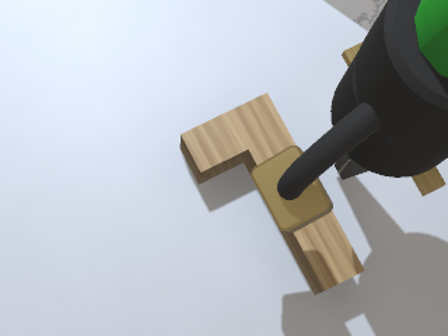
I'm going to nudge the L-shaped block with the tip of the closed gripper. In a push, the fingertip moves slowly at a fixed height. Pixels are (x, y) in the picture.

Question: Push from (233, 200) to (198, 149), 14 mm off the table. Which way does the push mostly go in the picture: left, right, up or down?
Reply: up

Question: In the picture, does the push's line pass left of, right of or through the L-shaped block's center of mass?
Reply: Left of it

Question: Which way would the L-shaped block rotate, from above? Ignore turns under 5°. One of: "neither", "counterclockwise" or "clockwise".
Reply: clockwise
